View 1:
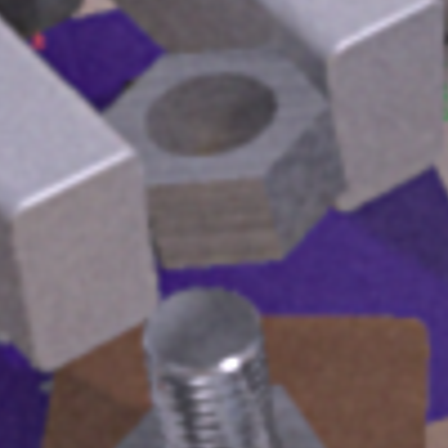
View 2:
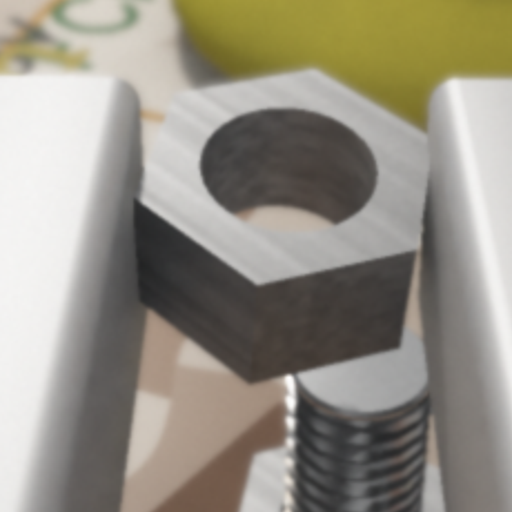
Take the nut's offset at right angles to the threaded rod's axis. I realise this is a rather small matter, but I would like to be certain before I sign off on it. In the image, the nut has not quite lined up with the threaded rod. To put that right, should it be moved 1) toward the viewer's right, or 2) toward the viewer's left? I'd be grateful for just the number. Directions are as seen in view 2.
1

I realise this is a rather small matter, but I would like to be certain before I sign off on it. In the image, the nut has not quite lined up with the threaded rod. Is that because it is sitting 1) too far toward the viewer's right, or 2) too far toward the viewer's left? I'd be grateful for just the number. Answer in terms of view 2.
2

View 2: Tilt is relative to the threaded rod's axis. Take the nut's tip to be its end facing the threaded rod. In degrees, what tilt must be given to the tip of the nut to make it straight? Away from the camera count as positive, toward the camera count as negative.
-7°

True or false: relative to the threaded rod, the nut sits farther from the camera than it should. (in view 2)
False

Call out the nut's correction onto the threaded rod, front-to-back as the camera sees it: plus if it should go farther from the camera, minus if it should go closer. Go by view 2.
+2.7 mm

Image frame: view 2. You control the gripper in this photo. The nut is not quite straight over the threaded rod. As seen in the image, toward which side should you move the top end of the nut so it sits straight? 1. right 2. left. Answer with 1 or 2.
2
